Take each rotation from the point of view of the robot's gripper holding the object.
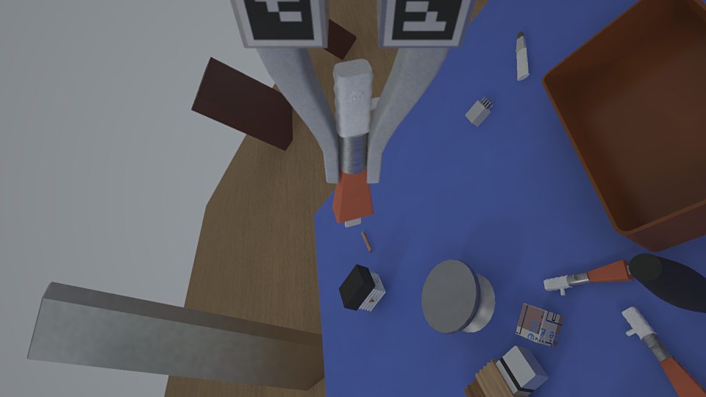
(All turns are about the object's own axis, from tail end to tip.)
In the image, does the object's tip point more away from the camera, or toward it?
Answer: Away

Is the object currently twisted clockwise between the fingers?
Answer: No

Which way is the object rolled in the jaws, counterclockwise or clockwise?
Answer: Counterclockwise
